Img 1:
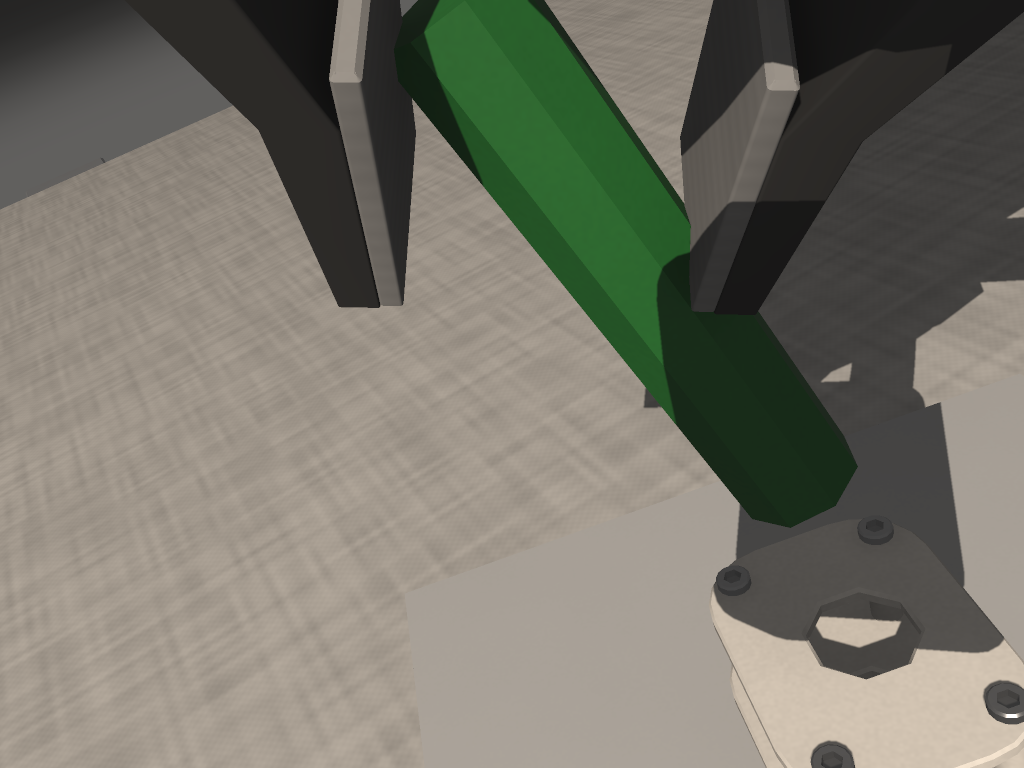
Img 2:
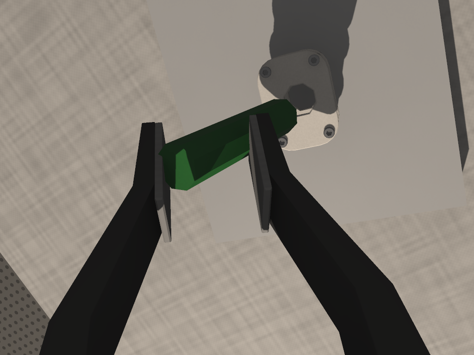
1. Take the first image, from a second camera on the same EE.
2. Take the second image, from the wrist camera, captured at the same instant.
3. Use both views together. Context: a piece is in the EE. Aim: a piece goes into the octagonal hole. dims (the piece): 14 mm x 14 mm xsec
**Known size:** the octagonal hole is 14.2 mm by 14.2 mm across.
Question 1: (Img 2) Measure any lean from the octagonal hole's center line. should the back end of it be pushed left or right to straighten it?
right
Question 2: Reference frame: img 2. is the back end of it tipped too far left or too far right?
left
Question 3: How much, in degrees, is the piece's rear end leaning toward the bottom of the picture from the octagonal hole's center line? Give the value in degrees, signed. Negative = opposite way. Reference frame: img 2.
4
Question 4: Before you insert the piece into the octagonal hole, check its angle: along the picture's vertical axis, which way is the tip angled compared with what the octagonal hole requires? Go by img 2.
Up
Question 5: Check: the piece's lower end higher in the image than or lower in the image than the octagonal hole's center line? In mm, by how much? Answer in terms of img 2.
lower, 2 mm
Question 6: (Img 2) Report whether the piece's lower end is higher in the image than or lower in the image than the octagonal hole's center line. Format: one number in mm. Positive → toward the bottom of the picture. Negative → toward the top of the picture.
2
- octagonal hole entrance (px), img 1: [862, 631]
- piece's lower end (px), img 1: [798, 477]
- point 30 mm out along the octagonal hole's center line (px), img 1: [835, 468]
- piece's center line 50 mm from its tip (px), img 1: [567, 167]
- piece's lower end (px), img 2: [281, 115]
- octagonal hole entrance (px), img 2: [299, 100]
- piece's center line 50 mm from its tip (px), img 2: [213, 149]
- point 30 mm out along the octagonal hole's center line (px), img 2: [293, 110]
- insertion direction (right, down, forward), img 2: [0.22, -0.30, 0.93]
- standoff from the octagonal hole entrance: 32 mm
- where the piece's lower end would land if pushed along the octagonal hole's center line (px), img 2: [289, 104]
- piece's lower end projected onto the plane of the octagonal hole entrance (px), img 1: [831, 648]
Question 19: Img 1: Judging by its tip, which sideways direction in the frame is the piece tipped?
Right
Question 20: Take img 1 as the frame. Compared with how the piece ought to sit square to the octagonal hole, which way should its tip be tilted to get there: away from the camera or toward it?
Toward it
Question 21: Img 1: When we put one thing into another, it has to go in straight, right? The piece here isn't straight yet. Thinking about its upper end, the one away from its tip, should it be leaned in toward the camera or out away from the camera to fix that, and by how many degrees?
Out away from the camera, 5 degrees.
